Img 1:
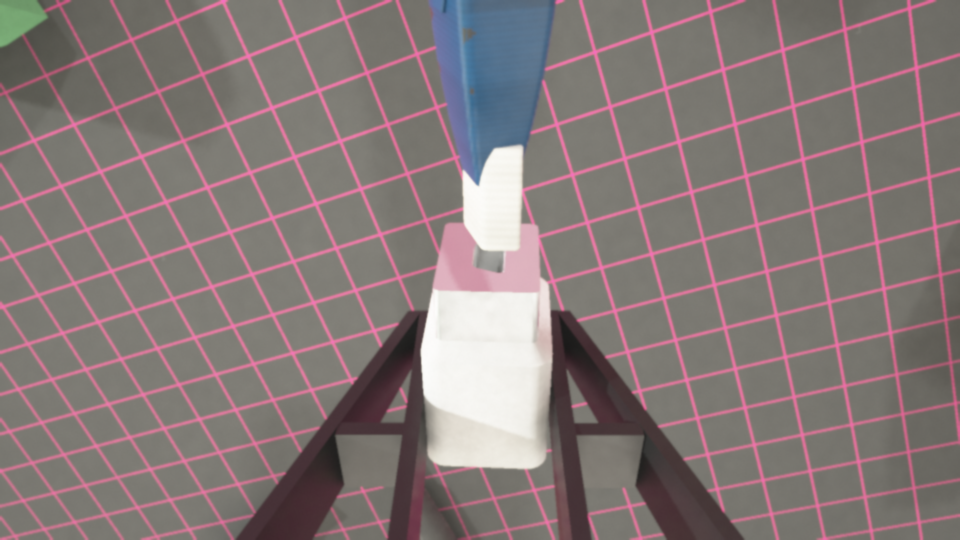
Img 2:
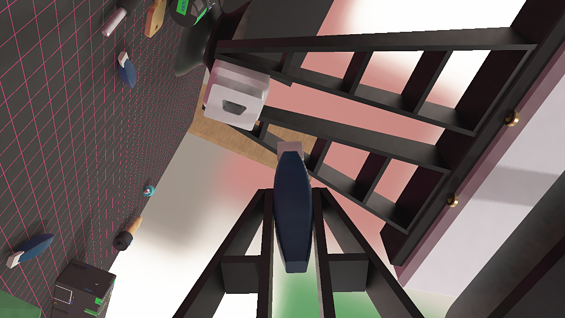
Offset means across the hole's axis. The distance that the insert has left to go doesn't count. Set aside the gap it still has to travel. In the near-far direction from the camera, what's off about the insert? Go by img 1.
It's too near the camera.
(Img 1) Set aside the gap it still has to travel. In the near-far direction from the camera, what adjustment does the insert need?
Move it farther from the camera.
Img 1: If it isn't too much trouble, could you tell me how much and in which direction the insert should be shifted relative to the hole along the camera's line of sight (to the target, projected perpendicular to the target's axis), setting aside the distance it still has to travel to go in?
16.1 mm away from the camera
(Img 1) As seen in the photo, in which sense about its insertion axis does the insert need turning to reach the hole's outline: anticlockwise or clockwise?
clockwise
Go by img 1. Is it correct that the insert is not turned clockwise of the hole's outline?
Yes
